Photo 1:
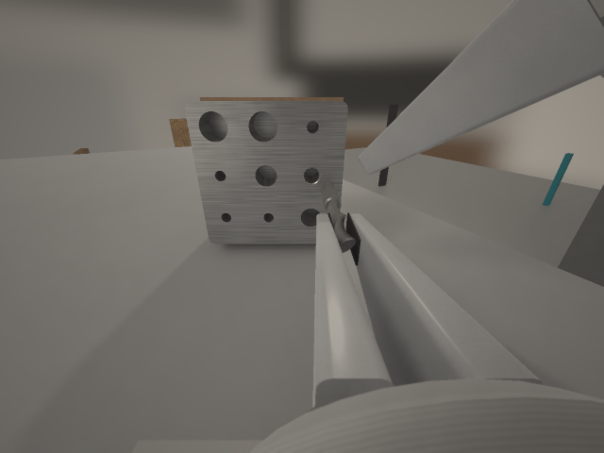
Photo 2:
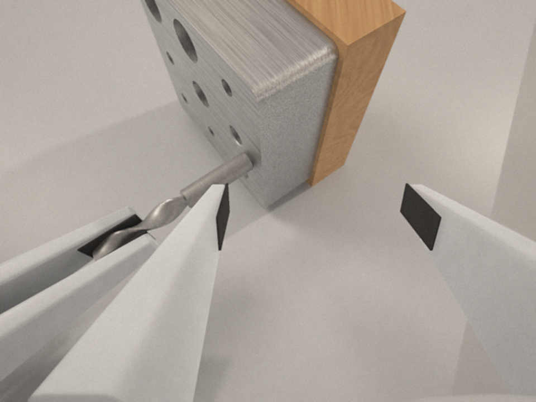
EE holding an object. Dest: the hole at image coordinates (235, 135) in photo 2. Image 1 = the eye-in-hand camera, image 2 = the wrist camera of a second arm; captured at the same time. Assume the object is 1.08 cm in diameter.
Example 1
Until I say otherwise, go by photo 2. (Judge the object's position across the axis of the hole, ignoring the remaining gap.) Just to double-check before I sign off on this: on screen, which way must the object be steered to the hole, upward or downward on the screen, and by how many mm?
Upward, 14 mm
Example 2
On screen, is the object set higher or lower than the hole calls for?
lower
